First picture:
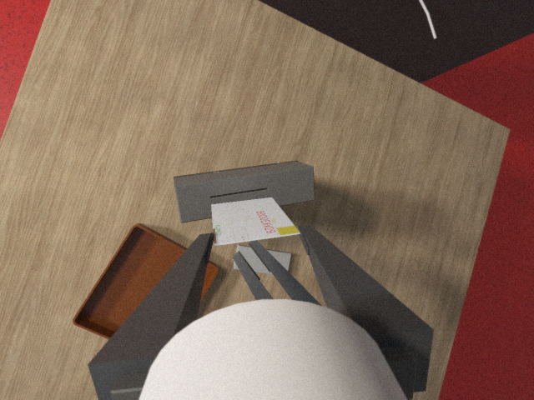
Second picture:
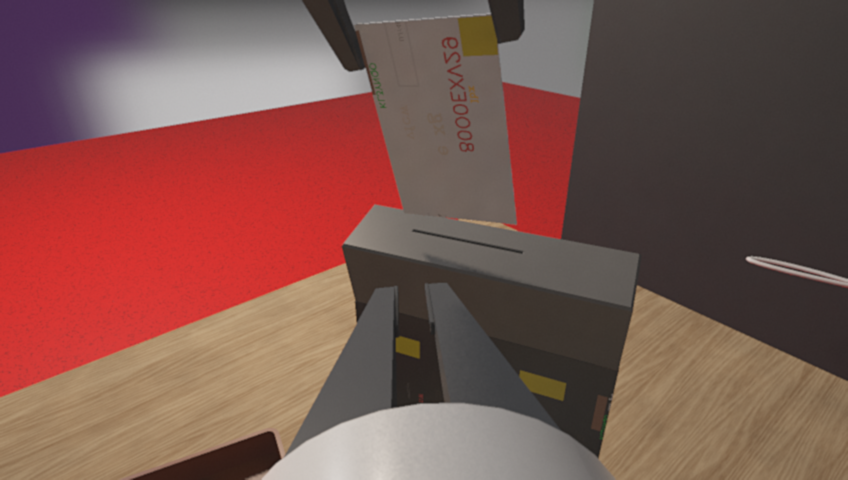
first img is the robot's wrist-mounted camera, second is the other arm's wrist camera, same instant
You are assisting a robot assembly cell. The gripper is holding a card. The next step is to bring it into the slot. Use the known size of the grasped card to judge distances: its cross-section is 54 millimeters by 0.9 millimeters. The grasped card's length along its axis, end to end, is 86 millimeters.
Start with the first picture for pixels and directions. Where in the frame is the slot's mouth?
(239, 192)
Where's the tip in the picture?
(242, 201)
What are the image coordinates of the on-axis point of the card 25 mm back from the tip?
(245, 209)
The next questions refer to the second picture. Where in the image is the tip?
(457, 218)
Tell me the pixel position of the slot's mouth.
(465, 240)
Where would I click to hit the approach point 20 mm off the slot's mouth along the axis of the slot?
(464, 206)
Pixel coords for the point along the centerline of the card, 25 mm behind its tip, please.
(448, 170)
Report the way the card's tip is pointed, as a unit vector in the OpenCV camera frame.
[0.18, 0.78, 0.60]
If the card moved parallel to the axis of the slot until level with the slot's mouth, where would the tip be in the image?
(459, 245)
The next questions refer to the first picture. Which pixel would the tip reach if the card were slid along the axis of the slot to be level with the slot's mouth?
(238, 197)
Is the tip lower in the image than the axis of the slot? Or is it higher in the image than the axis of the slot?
Lower
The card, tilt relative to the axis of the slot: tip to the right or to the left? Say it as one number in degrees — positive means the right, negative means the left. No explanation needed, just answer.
6
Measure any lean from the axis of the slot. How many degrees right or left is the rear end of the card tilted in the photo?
6° left.
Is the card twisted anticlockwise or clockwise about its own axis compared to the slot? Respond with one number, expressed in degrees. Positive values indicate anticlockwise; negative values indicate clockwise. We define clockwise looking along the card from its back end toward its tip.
-1
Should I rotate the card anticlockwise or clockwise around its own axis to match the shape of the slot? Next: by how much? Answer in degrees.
1° anticlockwise
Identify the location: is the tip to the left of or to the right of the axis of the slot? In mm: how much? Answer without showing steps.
2 mm left
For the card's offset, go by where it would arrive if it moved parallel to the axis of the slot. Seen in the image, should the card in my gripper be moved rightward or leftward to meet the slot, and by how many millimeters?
Rightward, 2 mm
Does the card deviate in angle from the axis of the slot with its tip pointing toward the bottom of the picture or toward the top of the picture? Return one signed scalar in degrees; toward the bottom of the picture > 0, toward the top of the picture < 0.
-1
